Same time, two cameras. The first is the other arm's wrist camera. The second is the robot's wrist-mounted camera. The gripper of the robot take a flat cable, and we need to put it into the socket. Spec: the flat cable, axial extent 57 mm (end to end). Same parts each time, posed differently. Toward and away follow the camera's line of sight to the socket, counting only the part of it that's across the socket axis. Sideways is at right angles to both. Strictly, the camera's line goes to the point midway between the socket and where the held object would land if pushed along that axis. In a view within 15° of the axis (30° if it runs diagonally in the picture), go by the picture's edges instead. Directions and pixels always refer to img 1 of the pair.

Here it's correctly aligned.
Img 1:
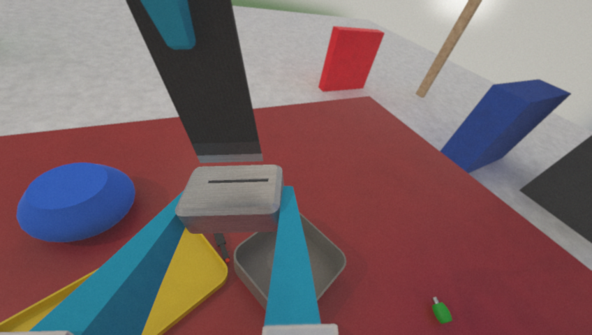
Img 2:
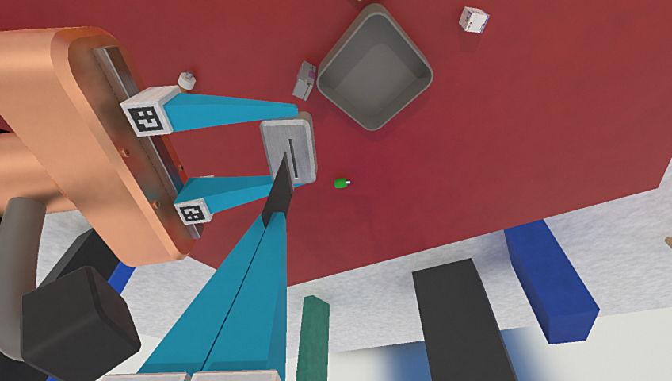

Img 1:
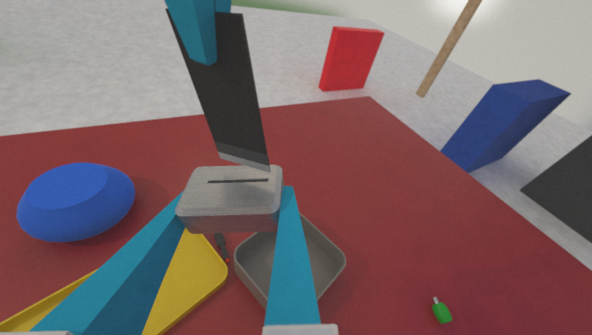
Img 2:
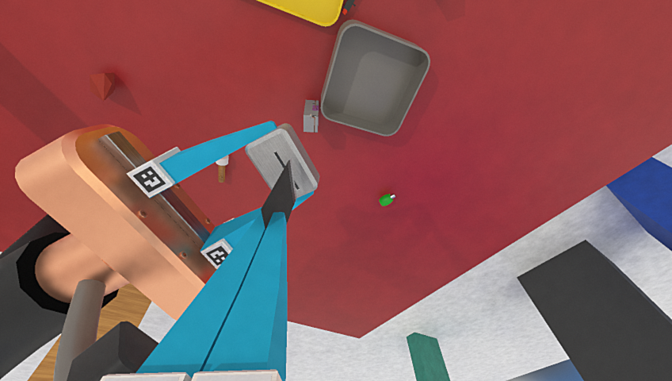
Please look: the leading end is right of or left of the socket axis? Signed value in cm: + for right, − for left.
0.5

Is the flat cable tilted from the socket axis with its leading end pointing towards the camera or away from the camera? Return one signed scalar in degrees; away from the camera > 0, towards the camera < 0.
0

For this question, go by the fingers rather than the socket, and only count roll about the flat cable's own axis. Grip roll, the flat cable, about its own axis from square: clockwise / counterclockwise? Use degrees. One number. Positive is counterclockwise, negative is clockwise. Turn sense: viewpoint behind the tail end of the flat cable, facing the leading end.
0

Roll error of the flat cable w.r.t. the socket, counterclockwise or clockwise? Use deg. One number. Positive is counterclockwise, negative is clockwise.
-24
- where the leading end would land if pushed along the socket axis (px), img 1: x=247, y=174
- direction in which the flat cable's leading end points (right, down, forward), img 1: [0.02, 0.71, 0.70]

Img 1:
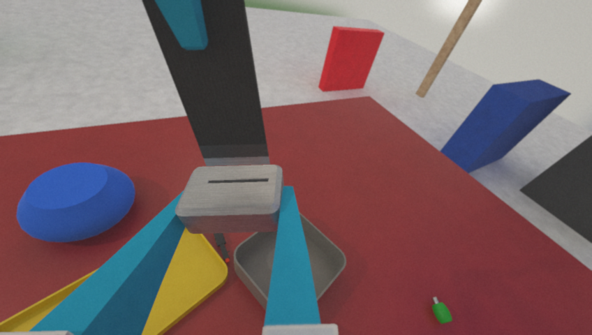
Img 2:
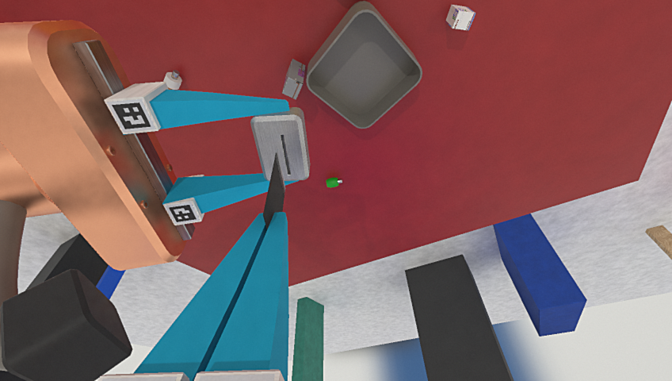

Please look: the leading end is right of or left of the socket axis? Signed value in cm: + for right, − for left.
0.2

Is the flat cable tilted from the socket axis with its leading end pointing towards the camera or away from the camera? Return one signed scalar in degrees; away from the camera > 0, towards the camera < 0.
-4

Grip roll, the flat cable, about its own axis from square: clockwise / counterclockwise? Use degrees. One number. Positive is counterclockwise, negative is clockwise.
0

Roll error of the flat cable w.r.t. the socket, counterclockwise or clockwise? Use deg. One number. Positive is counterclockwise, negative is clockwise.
0
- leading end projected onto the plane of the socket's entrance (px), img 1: x=244, y=183
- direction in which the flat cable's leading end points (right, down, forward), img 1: [0.03, 0.76, 0.65]
